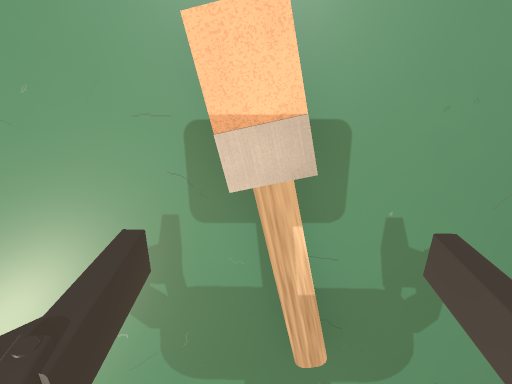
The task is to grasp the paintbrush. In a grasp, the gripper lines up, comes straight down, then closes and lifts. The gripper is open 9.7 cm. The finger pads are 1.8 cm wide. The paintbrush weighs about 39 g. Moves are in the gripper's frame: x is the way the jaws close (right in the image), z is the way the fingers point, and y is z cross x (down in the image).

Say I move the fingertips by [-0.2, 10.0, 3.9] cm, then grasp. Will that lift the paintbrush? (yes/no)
yes
